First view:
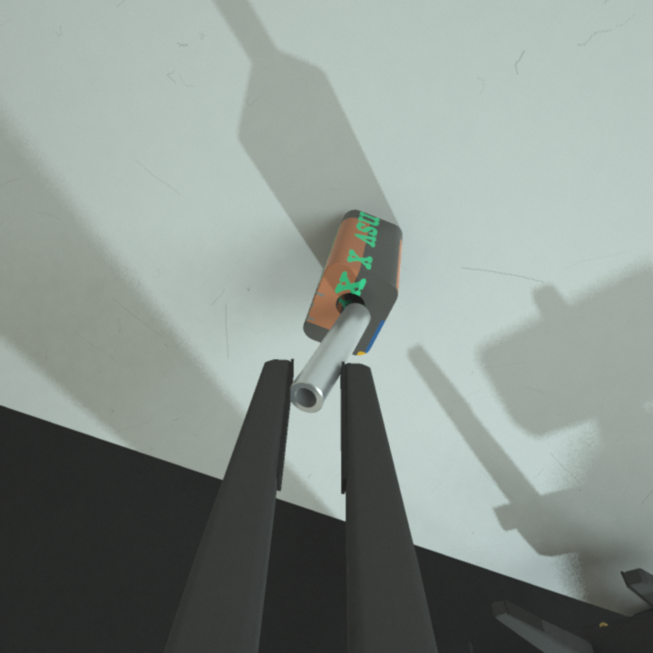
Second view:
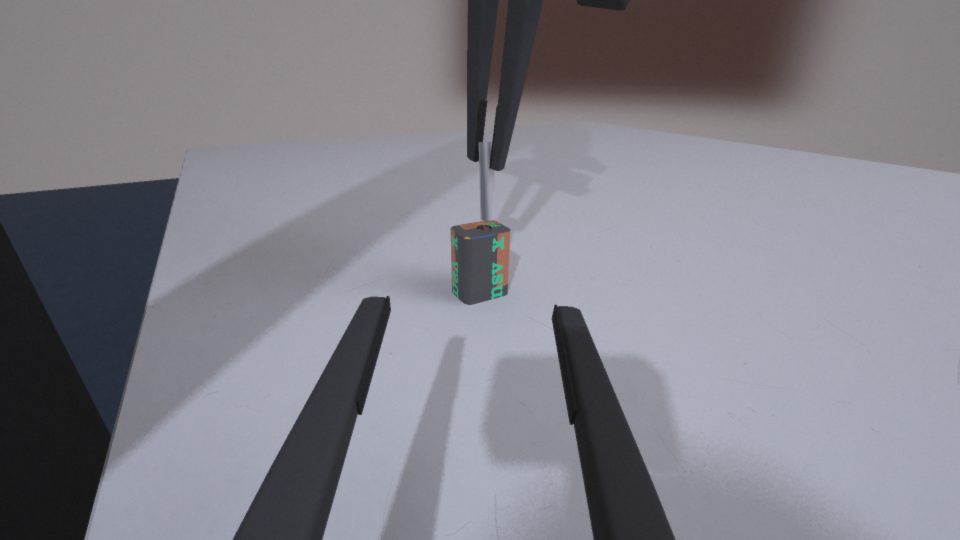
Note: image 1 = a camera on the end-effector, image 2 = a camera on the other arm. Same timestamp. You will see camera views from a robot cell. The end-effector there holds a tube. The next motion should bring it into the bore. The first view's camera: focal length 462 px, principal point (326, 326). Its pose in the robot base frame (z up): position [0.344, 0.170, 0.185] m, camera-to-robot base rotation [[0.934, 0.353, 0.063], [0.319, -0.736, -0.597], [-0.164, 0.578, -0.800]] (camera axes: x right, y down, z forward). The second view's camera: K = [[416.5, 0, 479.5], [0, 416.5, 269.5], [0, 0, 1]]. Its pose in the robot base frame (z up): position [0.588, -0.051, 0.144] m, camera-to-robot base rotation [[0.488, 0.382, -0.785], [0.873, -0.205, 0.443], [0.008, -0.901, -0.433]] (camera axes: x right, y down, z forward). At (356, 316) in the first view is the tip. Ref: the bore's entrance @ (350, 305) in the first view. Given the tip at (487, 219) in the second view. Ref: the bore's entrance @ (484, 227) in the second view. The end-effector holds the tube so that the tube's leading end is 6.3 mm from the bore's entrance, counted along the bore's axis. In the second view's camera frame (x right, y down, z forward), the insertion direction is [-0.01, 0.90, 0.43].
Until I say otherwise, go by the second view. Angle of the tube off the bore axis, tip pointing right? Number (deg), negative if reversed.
2
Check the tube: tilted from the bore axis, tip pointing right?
yes
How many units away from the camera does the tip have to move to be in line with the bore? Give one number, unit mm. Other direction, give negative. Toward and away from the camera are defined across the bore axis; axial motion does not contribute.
2
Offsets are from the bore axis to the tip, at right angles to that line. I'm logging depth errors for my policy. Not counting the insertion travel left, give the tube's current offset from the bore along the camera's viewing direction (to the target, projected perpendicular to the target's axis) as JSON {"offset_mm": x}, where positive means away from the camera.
{"offset_mm": -2}
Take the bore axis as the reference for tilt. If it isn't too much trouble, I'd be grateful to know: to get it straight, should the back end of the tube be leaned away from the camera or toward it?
Toward
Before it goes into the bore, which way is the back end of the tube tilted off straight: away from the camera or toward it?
The back end is tilted 12° away from the camera.
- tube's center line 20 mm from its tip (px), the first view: (339, 343)
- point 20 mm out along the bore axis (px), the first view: (342, 339)
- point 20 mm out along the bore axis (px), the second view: (484, 198)
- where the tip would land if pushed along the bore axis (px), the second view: (487, 228)
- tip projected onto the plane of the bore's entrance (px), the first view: (358, 306)
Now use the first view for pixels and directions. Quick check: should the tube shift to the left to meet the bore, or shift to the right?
It should shift to the left.
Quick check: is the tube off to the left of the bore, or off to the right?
It's off to the right.
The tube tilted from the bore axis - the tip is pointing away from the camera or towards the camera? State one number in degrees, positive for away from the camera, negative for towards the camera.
6
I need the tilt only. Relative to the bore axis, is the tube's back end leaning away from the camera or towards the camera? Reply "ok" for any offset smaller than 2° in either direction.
towards
